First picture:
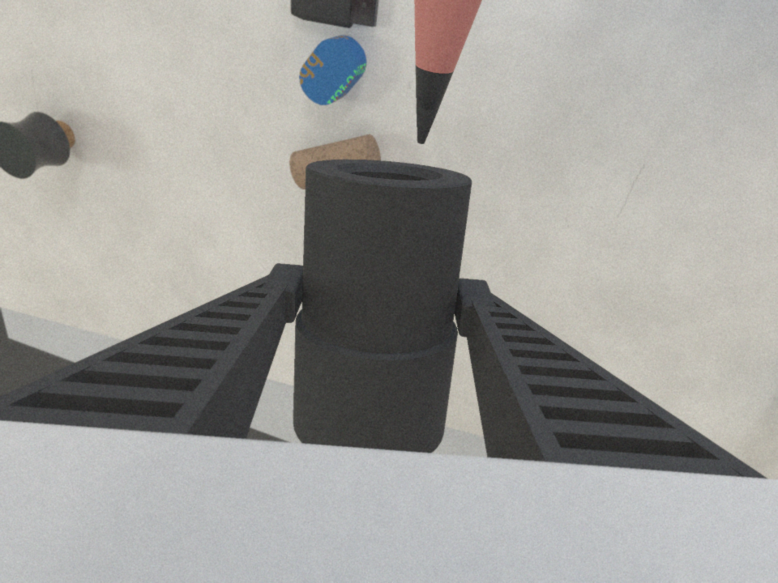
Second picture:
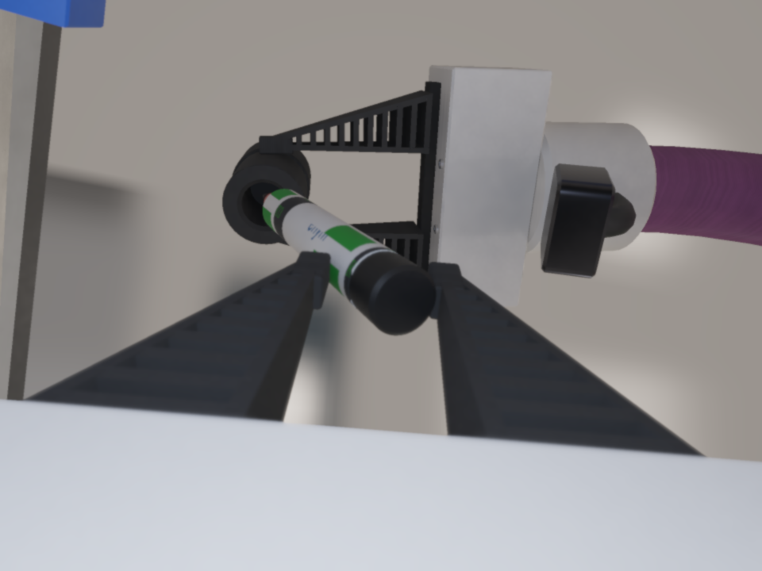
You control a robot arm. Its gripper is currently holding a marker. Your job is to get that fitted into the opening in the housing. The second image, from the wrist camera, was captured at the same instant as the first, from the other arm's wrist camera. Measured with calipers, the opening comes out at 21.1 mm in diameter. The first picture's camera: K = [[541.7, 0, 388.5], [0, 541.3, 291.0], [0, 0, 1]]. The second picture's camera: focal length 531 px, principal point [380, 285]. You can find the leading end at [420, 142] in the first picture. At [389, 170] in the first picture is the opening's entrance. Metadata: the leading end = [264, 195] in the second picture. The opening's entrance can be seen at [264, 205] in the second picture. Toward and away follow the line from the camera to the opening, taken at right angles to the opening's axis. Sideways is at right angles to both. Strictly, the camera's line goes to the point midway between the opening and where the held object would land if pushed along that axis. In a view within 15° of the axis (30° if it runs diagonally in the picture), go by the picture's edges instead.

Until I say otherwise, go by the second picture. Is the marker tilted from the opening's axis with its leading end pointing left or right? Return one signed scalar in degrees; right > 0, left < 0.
-15.4
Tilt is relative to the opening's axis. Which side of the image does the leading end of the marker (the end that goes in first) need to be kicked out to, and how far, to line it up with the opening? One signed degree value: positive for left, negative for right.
-15.4°
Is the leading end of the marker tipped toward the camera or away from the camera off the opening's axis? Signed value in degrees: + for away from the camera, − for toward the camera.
10.5
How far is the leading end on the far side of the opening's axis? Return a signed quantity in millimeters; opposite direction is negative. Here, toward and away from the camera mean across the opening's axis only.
-6
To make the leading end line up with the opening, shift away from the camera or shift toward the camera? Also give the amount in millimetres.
Away, 6 mm
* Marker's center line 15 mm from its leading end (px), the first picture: [433, 74]
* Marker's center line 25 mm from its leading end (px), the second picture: [278, 206]
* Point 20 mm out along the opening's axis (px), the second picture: [259, 218]
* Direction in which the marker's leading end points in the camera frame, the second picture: [-0.41, -0.32, 0.85]
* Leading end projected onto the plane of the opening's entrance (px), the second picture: [266, 192]
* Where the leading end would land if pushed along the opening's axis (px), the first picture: [417, 174]
